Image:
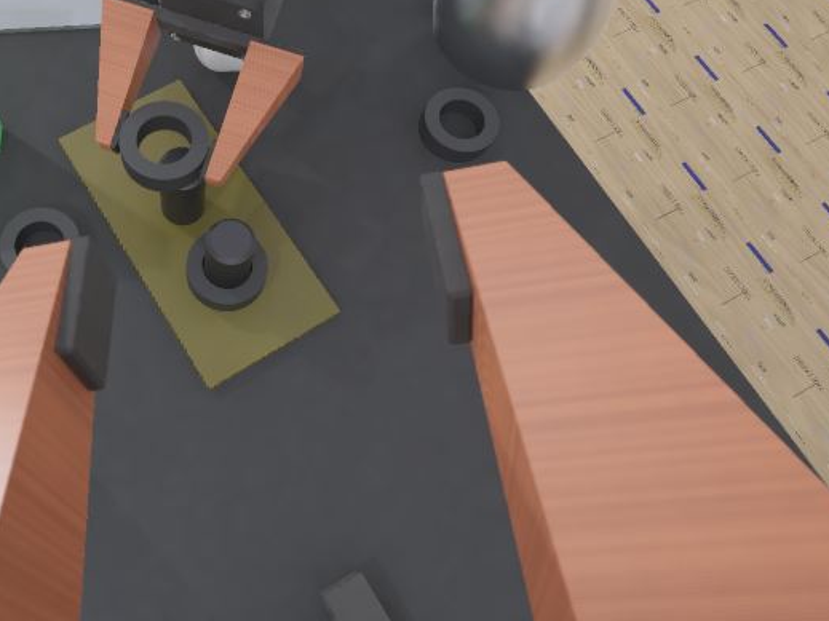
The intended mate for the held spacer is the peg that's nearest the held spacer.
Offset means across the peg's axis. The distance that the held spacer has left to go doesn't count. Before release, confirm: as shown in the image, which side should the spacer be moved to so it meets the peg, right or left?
Right
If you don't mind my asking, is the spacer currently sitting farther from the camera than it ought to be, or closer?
farther
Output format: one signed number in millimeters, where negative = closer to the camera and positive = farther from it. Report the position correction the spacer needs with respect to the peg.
-4.3
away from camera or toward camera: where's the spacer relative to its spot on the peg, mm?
away from camera, 4.3 mm
